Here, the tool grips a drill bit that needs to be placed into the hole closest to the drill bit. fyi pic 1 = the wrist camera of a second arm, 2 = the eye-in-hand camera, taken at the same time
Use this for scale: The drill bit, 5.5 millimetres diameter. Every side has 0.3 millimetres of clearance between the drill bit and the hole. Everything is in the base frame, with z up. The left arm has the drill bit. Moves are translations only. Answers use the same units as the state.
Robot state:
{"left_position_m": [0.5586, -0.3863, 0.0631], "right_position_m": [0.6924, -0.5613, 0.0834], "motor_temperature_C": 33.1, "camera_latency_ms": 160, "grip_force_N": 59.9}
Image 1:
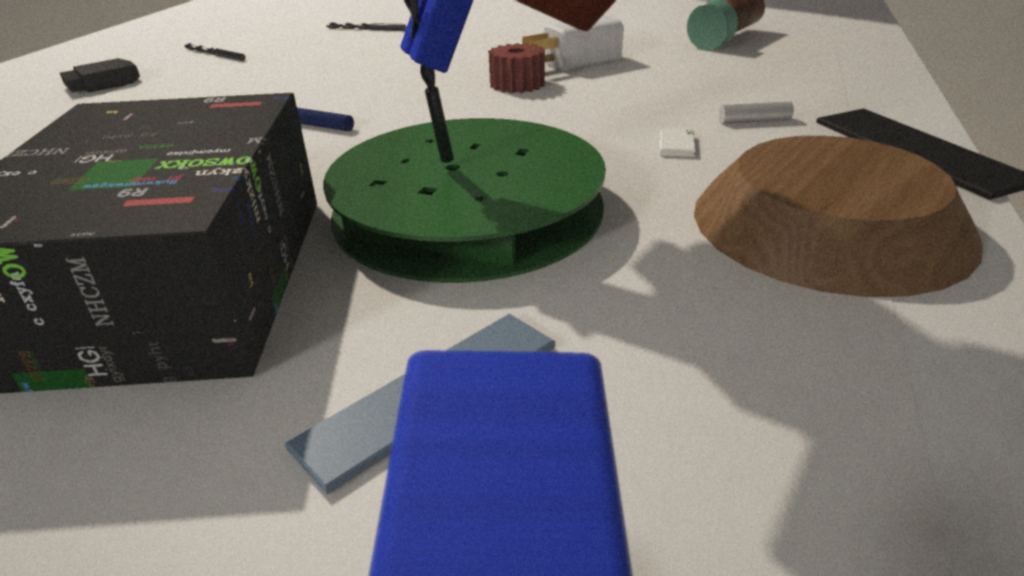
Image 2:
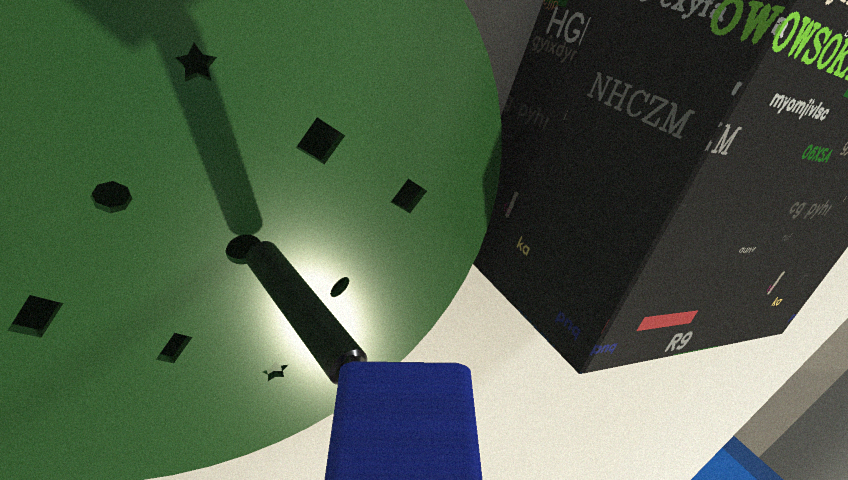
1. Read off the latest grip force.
59.9 N
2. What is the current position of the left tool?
[0.5586, -0.3863, 0.0631]
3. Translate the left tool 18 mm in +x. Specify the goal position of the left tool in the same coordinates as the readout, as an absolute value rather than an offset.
[0.5766, -0.3863, 0.0631]
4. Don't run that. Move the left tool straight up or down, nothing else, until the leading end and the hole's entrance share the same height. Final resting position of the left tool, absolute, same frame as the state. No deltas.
[0.5586, -0.3863, 0.0593]
